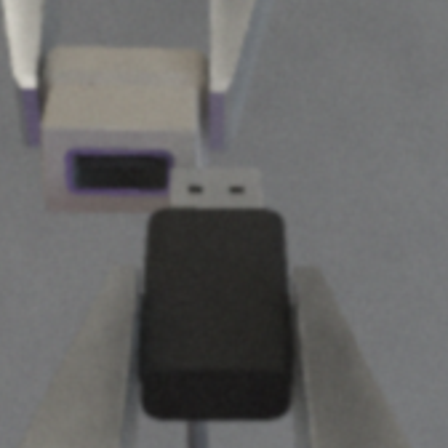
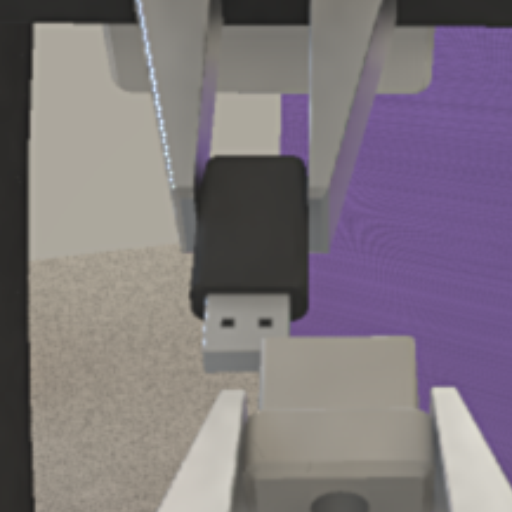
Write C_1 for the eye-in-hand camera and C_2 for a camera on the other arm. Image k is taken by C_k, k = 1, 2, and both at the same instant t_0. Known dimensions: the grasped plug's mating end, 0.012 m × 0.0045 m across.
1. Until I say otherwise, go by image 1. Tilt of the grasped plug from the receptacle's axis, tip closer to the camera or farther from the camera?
closer

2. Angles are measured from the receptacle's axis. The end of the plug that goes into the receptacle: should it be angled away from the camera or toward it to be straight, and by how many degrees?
Away from the camera, 3°

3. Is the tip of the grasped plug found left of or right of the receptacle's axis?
right

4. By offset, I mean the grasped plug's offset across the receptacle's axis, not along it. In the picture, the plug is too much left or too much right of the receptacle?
Too much right
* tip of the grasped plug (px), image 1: (216, 181)
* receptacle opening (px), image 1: (119, 172)
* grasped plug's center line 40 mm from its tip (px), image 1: (216, 373)
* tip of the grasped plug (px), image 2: (246, 362)
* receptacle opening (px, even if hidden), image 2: (338, 367)
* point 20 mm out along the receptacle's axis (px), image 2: (337, 267)
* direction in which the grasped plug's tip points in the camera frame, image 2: [0.04, 0.75, -0.66]
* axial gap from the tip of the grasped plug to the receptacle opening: 1.4 mm
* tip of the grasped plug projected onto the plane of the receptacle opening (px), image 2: (245, 370)
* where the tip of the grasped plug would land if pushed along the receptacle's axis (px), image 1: (216, 176)

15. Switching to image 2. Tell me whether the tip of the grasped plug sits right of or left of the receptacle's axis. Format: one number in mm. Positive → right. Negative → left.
-12.9

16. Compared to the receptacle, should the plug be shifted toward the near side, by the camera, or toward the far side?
Toward the near side, 1.1 mm.

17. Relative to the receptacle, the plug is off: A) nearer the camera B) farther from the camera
B
